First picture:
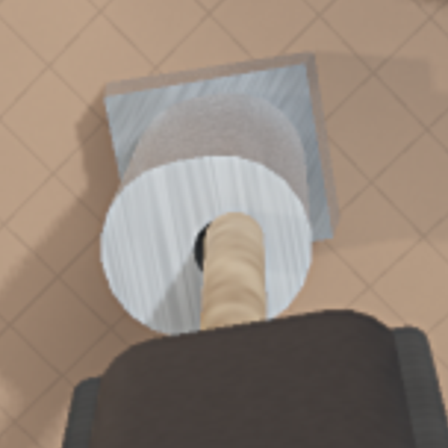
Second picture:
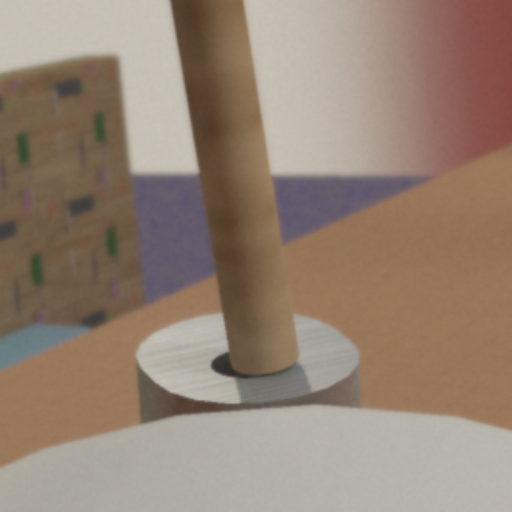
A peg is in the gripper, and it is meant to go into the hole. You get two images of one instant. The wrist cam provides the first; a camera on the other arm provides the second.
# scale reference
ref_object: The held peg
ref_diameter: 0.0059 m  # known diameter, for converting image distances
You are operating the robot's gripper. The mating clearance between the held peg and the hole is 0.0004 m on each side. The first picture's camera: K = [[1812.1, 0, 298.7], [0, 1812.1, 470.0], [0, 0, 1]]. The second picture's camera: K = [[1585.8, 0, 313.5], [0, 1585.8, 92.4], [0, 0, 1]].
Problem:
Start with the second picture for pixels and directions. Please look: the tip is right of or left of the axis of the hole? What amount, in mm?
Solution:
1 mm right
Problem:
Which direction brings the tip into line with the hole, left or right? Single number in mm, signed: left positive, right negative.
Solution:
1
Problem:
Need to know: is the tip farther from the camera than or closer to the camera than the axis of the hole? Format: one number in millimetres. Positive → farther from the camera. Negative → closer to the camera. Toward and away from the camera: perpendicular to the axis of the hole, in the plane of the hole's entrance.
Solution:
-1
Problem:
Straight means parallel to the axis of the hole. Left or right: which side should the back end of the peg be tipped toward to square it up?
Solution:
Right
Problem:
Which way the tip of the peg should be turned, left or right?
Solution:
It should be turned to the left.
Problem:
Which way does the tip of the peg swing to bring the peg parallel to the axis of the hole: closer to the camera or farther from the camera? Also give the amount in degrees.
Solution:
2 degrees closer
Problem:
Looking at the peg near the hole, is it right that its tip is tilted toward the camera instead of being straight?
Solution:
No
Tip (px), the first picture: (234, 240)
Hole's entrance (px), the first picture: (227, 250)
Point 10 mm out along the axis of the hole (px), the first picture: (224, 274)
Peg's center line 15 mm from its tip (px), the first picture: (234, 292)
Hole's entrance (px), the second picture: (249, 362)
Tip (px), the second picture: (265, 358)
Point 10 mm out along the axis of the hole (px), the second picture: (243, 251)
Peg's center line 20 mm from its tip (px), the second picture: (229, 137)
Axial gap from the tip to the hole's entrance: 0 mm
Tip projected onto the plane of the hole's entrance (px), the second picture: (265, 364)
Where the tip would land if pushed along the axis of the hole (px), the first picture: (234, 239)
